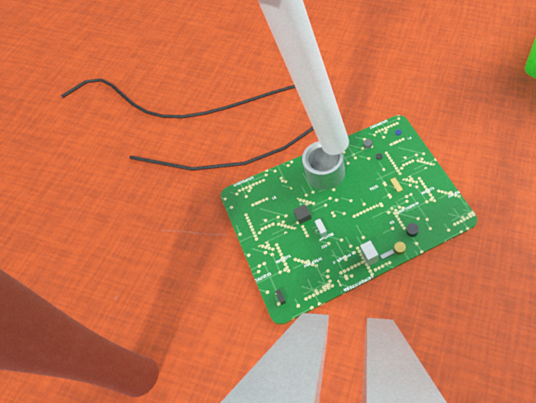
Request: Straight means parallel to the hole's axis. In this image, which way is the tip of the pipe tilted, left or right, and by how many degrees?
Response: Right, 7.4 degrees

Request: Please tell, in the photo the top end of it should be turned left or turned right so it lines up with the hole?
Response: right

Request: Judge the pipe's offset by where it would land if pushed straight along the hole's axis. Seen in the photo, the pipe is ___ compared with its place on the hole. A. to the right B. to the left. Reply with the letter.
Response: A

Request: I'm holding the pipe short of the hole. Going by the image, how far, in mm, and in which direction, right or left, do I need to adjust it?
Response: 8 mm, left

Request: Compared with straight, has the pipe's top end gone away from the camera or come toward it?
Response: Toward

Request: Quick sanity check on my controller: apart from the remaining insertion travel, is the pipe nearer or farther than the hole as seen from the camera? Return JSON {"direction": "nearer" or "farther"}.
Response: {"direction": "farther"}
